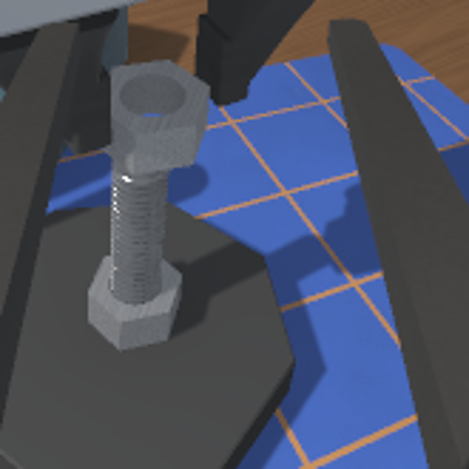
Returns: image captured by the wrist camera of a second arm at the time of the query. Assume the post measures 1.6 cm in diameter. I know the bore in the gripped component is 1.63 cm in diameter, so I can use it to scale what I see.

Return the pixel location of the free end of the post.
x=140, y=162

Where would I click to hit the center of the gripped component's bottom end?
x=151, y=135

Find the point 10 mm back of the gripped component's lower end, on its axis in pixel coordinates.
x=152, y=105

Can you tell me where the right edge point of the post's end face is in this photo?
x=167, y=163

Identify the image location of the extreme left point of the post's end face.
x=113, y=161

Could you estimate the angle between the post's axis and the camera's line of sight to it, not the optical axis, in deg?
49°

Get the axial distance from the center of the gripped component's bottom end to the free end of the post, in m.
0.0140 m

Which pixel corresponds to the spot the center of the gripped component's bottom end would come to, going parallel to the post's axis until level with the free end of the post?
x=149, y=176

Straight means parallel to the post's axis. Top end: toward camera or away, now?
toward

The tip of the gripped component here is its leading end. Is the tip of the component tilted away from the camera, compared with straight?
Yes

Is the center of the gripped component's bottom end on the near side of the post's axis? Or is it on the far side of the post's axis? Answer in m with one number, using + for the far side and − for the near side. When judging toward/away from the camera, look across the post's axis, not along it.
-0.0054

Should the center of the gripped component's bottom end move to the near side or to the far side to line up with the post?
Far side

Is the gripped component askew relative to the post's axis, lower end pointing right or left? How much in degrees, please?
Right, 1°

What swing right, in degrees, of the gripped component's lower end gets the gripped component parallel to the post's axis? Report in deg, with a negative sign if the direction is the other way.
-1
